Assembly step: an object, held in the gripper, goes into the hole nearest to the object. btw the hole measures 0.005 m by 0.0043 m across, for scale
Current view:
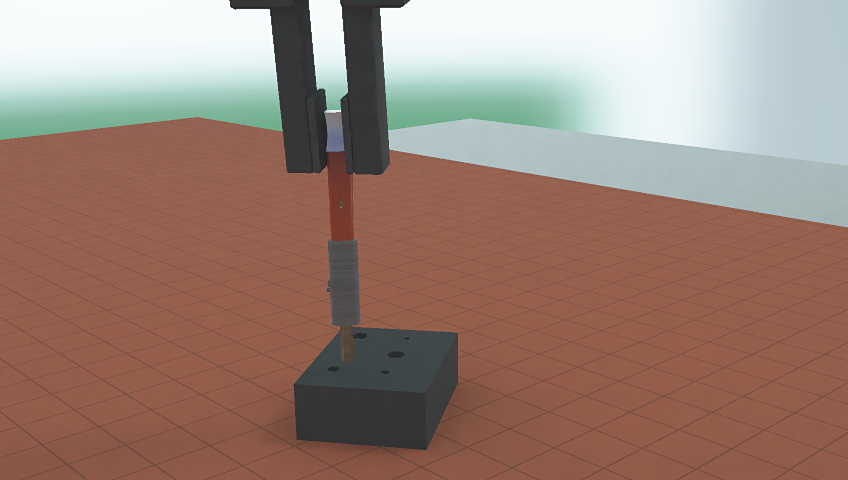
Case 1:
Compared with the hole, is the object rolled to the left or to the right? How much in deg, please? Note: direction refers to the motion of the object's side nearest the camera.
Unclear from this view: somewhere between 17 degrees left and 21 degrees right. I'd look again from closer, or from another side.

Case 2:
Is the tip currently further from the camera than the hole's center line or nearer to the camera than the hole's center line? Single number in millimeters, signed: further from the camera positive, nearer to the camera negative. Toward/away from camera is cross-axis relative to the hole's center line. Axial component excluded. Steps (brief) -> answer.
Tip at (347, 361), hole at (333, 368)
Gap along the axis ≈ 3.4 mm
Pushed straight in, it lands at (347, 370)
Its miss has a component of 2.4 px nearer to the camera
Scale that way ≈ 1.07 px/mm
Offset = 2.4 / 1.07 = 2.2 mm
Final answer: -2.2
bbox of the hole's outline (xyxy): [327, 366, 340, 371]
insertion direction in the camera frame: [0.02, 0.97, 0.25]
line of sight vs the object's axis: 69 degrees
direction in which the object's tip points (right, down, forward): [0.02, 0.97, 0.25]
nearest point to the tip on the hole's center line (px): (333, 359)
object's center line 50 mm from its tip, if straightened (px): (341, 219)
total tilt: 0 degrees
